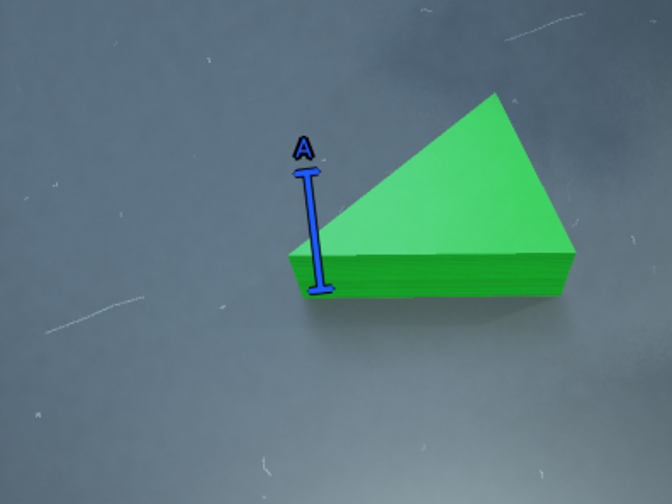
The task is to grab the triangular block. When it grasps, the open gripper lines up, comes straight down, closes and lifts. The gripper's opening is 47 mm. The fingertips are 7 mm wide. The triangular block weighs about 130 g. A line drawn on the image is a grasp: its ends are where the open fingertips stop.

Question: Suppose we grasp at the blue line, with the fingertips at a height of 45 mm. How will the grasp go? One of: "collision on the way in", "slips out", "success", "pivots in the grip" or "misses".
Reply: misses
